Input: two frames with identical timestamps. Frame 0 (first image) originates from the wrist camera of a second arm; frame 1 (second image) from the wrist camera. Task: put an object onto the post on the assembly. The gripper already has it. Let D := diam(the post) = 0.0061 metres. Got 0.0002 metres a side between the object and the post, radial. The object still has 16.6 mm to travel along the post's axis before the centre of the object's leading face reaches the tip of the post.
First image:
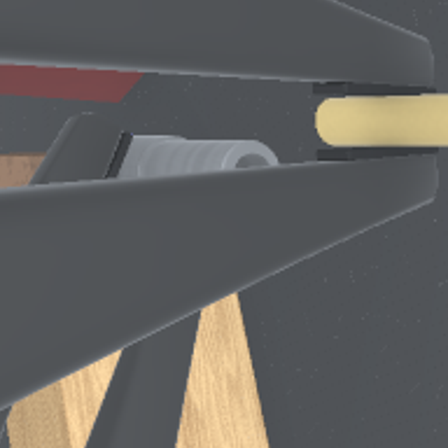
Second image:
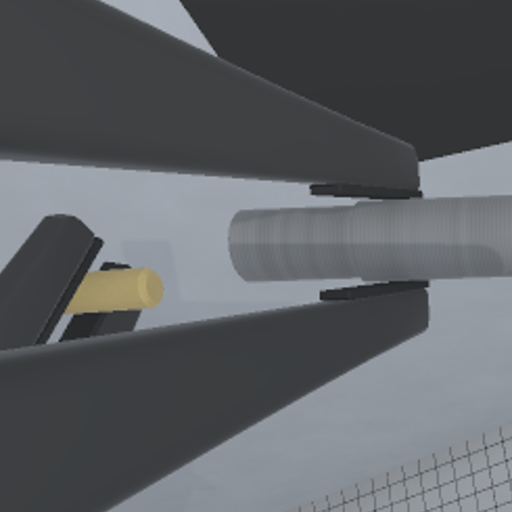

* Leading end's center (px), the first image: (253, 176)
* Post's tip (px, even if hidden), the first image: (330, 121)
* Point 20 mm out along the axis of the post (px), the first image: (228, 123)
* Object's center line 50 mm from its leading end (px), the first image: (42, 170)
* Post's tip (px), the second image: (155, 287)
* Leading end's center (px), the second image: (245, 246)
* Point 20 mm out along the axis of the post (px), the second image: (289, 278)
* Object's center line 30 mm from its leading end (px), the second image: (456, 238)
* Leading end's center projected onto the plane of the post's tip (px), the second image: (127, 254)
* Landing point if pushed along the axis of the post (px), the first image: (338, 179)
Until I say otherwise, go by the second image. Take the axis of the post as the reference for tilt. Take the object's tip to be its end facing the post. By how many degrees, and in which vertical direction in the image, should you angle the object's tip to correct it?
2° down
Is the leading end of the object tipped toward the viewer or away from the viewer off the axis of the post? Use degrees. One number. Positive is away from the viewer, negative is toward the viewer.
1
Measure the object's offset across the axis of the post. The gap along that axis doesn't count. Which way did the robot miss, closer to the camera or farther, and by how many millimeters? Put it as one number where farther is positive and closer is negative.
-5.6 mm
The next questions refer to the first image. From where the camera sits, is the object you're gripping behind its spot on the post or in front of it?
Behind
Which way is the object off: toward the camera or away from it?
Away from the camera, 1.2 mm.
